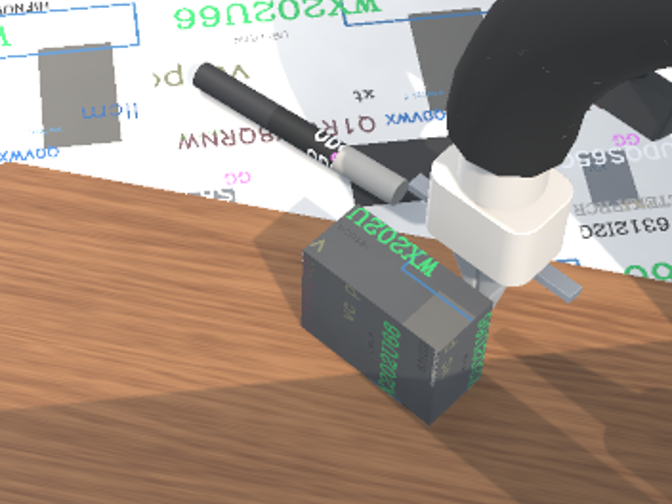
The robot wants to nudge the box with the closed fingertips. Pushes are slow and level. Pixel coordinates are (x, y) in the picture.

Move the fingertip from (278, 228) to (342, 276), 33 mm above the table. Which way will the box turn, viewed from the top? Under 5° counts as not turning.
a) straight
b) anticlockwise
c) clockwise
a
